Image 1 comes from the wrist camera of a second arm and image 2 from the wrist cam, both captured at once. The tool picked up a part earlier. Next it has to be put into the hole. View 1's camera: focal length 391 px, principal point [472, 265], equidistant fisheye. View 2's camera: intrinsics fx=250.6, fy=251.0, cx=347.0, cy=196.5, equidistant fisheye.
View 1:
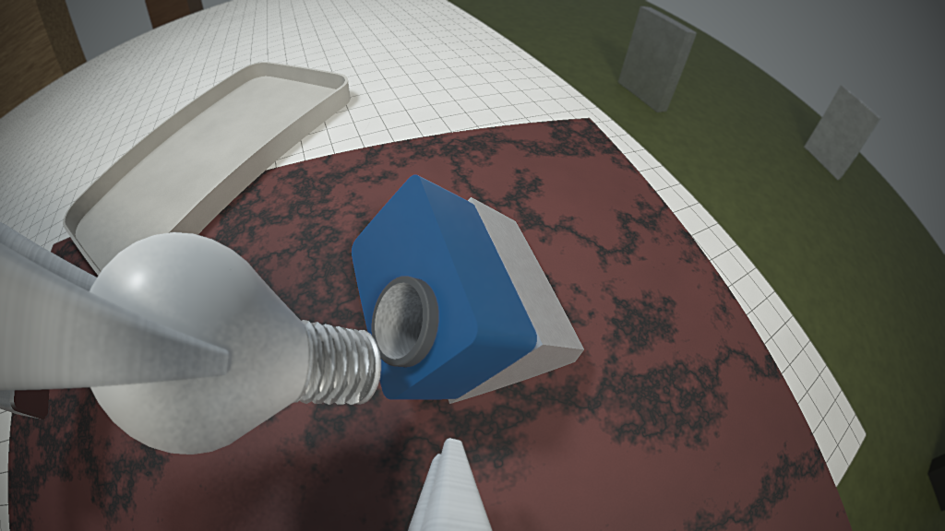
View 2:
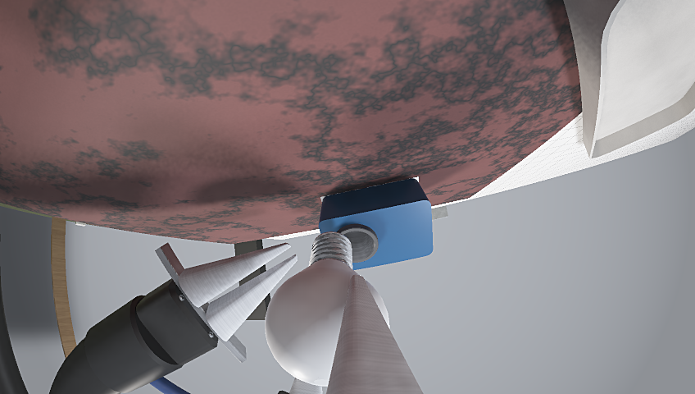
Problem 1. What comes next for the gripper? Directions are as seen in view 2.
Move the part 15.7 mm to the right and 9.0 mm further from the camera. Then push it straight in.
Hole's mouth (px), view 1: [397, 320]
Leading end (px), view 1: [360, 367]
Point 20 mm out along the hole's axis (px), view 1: [348, 311]
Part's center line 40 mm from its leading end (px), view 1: [247, 354]
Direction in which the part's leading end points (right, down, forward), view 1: [0.65, 0.23, 0.72]
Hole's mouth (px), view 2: [355, 246]
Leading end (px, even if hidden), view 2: [332, 246]
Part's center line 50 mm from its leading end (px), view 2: [328, 310]
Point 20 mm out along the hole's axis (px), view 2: [356, 266]
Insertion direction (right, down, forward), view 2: [-0.01, -0.48, 0.88]
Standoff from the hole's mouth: 10.7 mm
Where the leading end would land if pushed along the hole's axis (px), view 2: [332, 236]
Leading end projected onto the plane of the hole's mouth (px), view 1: [385, 369]
